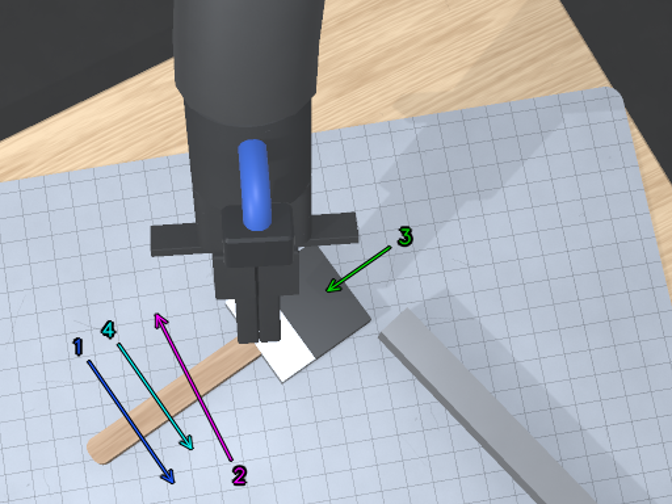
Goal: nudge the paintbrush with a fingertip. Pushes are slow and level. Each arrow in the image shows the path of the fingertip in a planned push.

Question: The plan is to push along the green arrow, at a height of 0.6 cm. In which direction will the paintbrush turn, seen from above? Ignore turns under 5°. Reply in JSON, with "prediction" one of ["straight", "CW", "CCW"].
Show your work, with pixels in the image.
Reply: The push goes from [389, 247] to [328, 290].
In the image, it goes mostly left.
The center of mass is at [253, 343].
The push's line passes through the center of mass.
Pushing left, through the center of mass, slides it with almost no turn.
Answer: {"prediction": "straight"}
